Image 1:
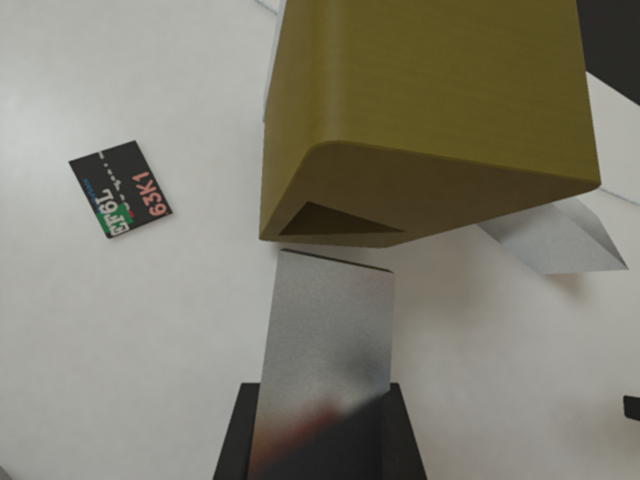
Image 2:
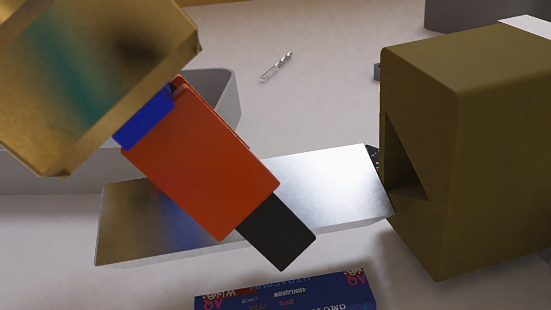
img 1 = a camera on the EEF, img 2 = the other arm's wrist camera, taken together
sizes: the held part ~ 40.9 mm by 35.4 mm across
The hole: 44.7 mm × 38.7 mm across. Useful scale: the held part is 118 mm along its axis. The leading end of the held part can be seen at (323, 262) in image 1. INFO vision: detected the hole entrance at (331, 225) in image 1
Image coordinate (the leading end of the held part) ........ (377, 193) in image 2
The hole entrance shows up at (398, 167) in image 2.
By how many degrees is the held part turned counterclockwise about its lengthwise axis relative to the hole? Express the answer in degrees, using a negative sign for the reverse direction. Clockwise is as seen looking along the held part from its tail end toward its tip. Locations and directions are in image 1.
16

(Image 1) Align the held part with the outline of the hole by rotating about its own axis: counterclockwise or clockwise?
Clockwise
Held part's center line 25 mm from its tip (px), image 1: (314, 342)
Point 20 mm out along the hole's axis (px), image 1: (330, 294)

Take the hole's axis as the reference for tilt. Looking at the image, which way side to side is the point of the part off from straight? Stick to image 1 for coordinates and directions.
Right

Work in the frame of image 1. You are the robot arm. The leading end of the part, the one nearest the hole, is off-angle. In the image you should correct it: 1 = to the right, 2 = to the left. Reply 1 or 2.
2
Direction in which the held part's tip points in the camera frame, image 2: [0.98, -0.15, 0.11]

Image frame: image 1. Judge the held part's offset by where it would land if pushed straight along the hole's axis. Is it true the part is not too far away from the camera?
No

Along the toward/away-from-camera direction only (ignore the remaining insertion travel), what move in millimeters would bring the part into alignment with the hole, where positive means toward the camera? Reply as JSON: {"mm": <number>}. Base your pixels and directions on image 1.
{"mm": 10.3}
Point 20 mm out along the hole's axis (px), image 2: (355, 178)
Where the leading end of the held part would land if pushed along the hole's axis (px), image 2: (398, 188)
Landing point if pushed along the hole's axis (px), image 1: (323, 232)

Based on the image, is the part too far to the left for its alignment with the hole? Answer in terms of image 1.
Yes

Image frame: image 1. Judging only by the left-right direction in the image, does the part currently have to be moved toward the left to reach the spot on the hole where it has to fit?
No
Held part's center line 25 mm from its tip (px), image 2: (322, 202)

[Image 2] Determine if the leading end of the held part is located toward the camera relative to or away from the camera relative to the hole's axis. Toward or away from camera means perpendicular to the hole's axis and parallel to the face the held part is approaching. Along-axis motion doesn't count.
Away

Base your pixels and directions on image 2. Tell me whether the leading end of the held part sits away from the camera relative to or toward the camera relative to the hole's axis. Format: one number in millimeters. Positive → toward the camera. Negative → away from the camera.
-6.1
